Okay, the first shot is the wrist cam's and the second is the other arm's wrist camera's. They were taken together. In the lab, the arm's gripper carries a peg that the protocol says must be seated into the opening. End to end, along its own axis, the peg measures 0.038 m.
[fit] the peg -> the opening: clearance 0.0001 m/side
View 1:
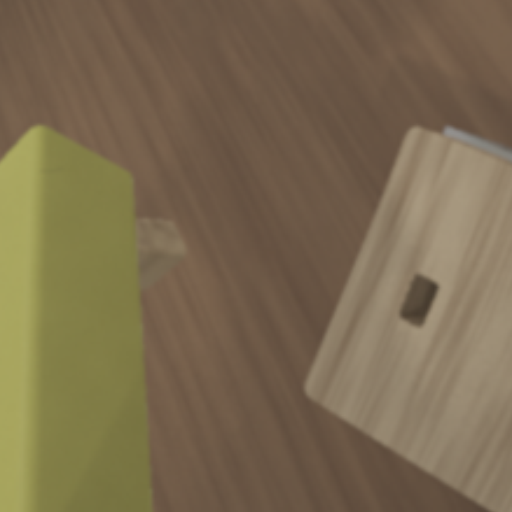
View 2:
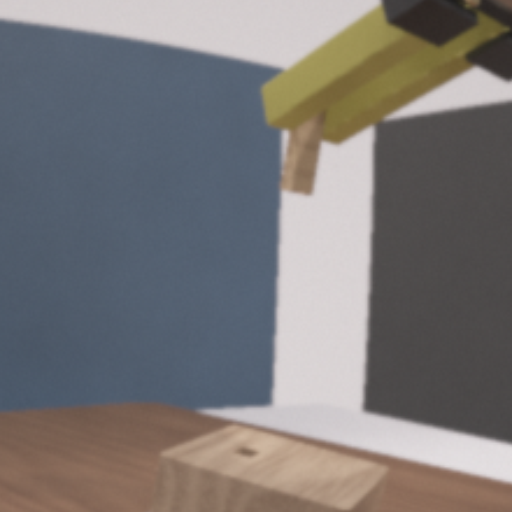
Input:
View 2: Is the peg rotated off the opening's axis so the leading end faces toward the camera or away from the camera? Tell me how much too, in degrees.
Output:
0°

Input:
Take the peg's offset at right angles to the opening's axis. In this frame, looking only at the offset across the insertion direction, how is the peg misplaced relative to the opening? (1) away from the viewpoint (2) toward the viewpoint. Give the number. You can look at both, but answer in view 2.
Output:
1

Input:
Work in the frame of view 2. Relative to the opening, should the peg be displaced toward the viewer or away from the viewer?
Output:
Toward the viewer

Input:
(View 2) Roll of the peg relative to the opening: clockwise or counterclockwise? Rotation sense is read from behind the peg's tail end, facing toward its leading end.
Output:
clockwise

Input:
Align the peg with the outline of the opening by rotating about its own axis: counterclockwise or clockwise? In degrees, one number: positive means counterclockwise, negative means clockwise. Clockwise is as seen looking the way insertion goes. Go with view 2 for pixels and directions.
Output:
32
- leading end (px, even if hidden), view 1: x=158, y=256
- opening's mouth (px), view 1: x=418, y=300
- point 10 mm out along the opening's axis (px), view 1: x=396, y=301
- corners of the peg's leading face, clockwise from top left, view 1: x=131, y=258, x=172, y=222, x=187, y=253, x=145, y=289
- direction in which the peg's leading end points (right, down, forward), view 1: [0.73, 0.10, 0.68]
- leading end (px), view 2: x=296, y=192
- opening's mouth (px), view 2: x=246, y=452
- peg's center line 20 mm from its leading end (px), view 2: x=306, y=131
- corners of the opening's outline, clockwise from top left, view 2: x=232, y=452, x=243, y=446, x=261, y=452, x=250, y=457
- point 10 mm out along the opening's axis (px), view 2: x=253, y=422
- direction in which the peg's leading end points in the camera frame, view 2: [-0.16, 0.96, 0.22]
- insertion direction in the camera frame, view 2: [-0.18, 0.96, 0.22]
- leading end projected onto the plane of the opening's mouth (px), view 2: x=246, y=446
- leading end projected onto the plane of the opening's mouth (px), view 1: x=420, y=267
